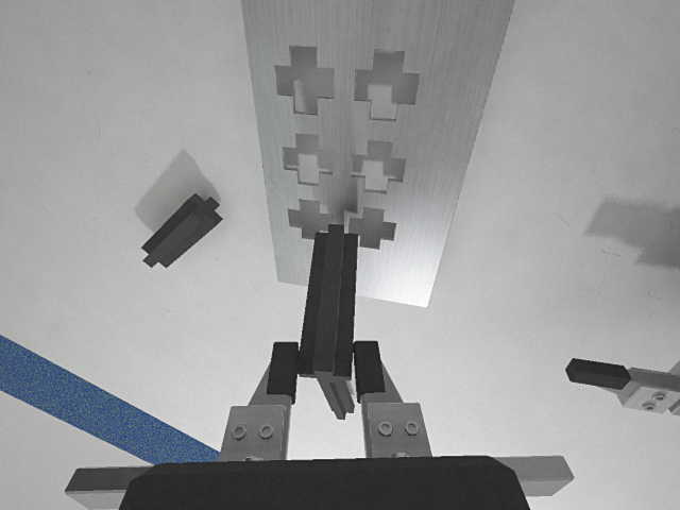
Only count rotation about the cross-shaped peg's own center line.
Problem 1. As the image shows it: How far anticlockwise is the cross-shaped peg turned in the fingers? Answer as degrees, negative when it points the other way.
3
